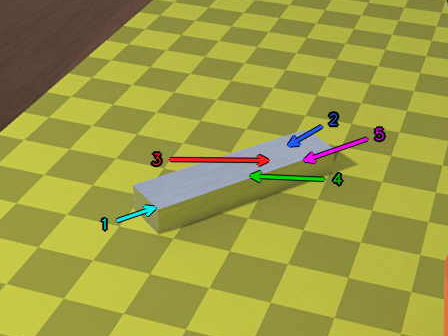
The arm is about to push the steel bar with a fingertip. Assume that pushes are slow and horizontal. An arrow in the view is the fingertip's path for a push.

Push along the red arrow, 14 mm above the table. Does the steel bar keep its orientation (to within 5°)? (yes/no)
no
